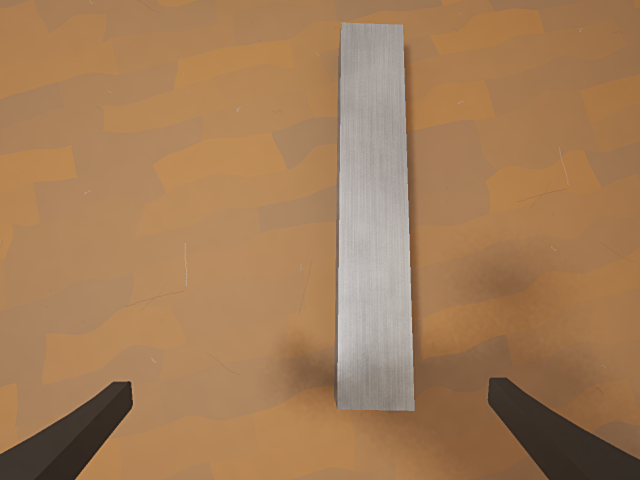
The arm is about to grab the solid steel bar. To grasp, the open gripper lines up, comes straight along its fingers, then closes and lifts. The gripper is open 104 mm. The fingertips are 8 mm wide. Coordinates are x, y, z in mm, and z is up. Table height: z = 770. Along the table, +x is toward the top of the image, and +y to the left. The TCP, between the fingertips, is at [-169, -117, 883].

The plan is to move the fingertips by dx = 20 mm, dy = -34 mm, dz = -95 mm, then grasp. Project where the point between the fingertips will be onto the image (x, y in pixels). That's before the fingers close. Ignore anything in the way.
[372, 317]

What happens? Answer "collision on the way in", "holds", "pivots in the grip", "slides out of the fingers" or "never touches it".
pivots in the grip

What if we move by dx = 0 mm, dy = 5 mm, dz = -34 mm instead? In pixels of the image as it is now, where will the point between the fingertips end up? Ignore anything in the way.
[298, 372]

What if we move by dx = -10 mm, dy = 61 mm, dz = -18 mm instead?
[129, 413]
